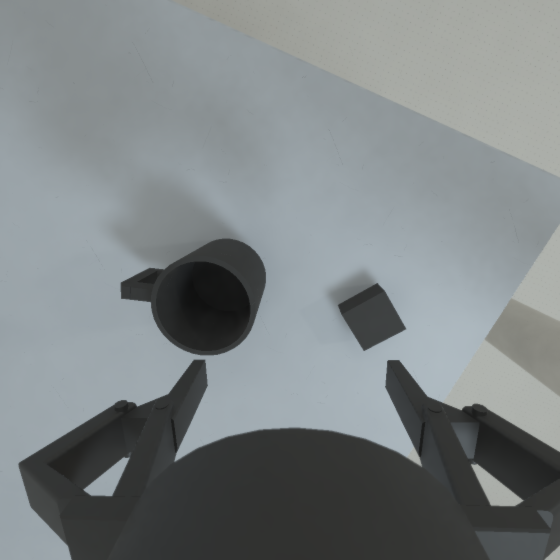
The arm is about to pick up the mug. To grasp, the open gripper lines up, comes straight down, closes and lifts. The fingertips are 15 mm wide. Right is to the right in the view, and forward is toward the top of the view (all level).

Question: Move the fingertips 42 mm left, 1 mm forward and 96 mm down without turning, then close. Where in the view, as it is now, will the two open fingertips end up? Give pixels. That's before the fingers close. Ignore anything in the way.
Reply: (187, 303) and (295, 302)

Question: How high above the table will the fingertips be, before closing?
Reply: 42 mm

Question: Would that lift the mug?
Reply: No.

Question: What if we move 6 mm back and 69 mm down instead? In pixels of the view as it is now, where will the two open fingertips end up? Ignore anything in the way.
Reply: (233, 325) and (356, 325)

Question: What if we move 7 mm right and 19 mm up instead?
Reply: (209, 398) and (416, 400)
